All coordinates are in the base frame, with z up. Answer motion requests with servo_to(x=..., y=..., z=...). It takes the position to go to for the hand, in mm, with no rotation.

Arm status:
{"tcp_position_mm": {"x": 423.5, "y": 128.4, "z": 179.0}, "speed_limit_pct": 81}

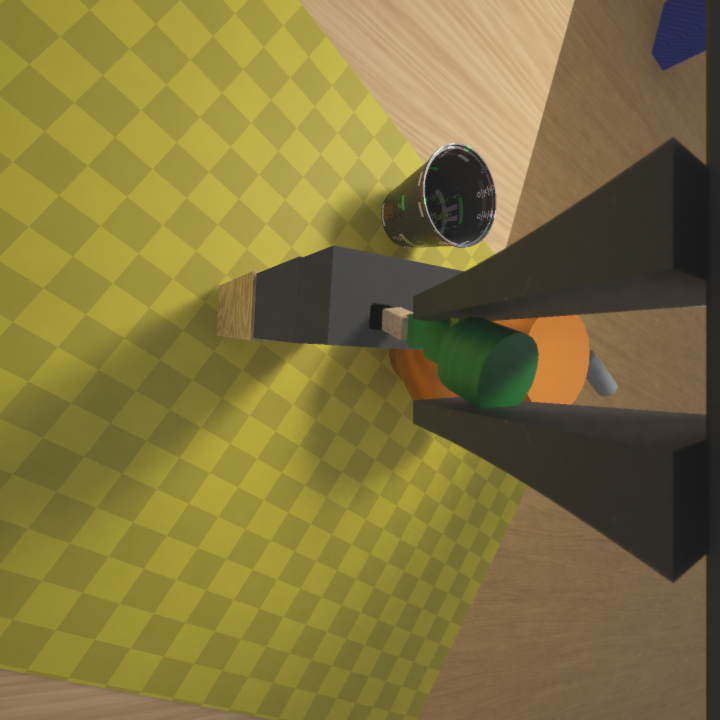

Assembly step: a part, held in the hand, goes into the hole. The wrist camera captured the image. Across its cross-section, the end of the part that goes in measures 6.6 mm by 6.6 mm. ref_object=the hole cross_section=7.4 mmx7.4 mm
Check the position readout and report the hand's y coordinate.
128.4

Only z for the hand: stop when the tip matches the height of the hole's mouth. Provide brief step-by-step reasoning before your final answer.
Now at {"x": 423.5, "y": 128.4, "z": 179.0}
Move by {"x": 0.0, "y": 0.0, "z": -2.2}
x: 423.5 + 0.0 = 423.5
y: 128.4 + 0.0 = 128.4
z: 179.0 - 2.2 = 176.8
Final answer: servo_to(x=423.5, y=128.4, z=176.8)
